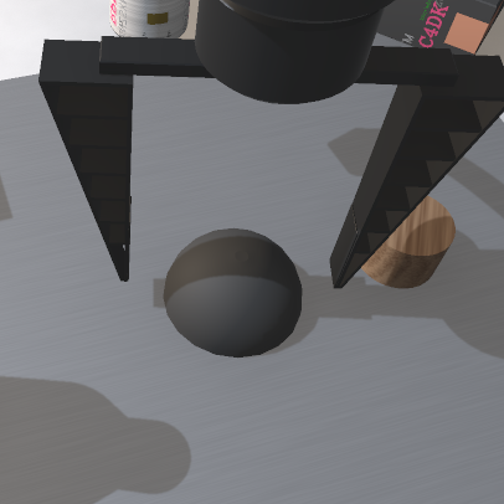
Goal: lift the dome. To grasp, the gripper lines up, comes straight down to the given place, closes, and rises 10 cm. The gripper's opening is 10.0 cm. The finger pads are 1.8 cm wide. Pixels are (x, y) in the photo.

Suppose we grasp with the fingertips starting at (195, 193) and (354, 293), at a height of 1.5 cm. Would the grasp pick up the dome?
No.
